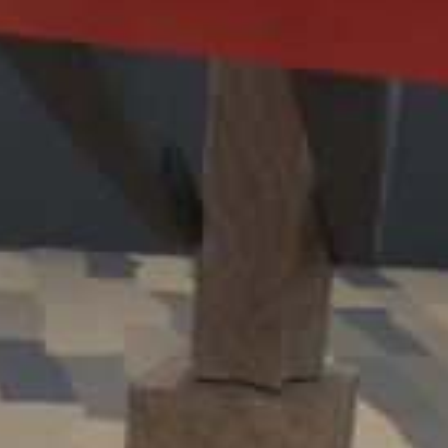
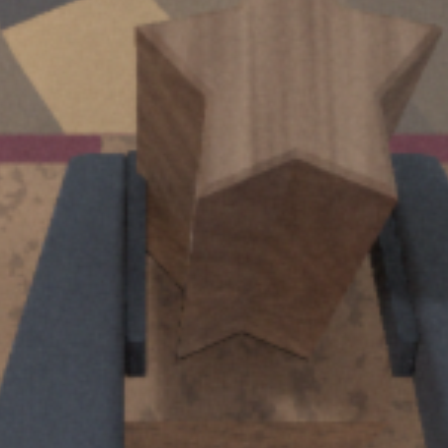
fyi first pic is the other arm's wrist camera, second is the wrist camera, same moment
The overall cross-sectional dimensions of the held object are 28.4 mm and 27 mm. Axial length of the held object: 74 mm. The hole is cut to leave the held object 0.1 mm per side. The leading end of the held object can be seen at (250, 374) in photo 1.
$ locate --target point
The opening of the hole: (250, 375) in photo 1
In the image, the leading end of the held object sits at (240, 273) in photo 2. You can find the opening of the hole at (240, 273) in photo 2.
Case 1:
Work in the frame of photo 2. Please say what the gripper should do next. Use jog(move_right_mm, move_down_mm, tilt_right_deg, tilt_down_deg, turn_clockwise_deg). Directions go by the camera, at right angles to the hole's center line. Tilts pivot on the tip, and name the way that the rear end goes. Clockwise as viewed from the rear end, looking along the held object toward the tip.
jog(0.0, 0.0, 0, 0, 0)
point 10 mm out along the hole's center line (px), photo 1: (254, 327)
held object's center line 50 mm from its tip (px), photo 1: (272, 121)
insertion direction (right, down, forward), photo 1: [-0.10, 0.93, 0.35]
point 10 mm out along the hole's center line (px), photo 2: (245, 254)
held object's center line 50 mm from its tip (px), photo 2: (270, 155)
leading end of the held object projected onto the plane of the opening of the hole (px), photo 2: (240, 273)
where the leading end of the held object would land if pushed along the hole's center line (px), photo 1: (250, 375)
